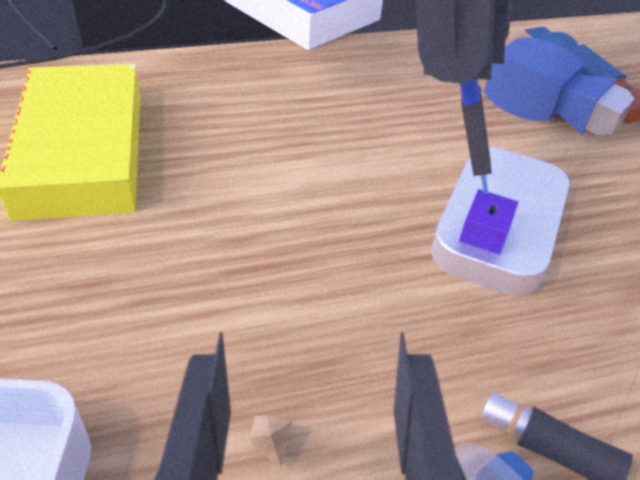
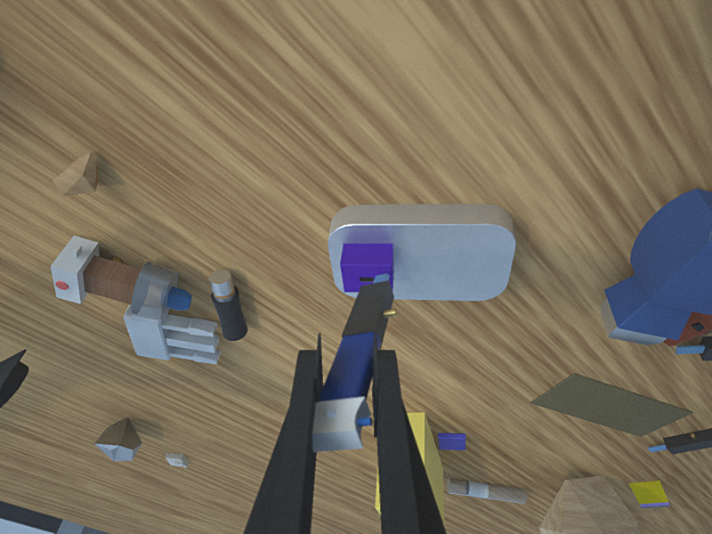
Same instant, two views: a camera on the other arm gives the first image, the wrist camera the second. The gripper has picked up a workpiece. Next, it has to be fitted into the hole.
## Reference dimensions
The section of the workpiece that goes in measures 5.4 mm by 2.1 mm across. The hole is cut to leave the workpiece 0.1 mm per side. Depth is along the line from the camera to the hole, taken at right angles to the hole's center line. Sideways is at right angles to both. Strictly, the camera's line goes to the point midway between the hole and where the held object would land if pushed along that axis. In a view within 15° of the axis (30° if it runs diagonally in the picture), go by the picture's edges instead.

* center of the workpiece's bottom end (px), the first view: [485, 189]
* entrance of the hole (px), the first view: [492, 209]
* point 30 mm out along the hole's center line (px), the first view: [514, 145]
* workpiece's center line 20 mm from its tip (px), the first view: [478, 146]
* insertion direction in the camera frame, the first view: [-0.06, 0.70, 0.71]
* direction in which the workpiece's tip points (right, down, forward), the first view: [0.28, 0.71, 0.64]
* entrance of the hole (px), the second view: [366, 279]
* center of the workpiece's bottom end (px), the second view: [382, 276]
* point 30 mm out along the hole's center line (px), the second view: [359, 344]
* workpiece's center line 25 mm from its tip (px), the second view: [370, 312]
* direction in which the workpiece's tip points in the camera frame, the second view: [0.21, -0.44, 0.87]
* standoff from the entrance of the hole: 3 mm
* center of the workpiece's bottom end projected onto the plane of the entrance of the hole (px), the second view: [382, 270]
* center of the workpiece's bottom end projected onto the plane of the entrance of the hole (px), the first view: [483, 195]
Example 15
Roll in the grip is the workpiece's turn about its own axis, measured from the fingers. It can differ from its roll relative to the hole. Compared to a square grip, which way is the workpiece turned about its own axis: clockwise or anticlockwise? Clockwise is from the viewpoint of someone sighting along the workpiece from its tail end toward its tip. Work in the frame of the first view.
anticlockwise
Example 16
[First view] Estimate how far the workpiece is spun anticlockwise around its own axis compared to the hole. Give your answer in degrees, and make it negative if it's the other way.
16
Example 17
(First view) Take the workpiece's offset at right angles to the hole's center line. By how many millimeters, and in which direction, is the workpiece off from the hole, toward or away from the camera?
7 mm away from the camera
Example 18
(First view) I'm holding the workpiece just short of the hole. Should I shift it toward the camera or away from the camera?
I should shift it toward the camera.
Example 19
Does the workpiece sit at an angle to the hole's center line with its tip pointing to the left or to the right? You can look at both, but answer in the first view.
right
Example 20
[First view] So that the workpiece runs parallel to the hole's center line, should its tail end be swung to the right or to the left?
right
